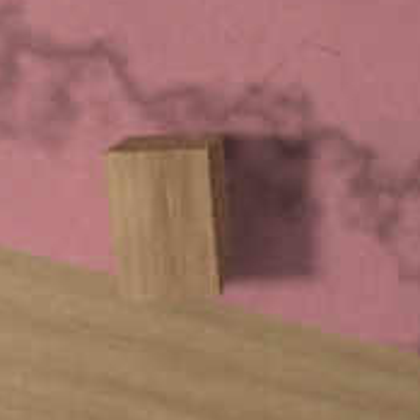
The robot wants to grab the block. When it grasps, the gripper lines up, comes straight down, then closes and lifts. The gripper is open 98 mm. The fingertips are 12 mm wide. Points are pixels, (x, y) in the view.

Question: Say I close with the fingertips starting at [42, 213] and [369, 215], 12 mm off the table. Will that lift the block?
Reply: Yes
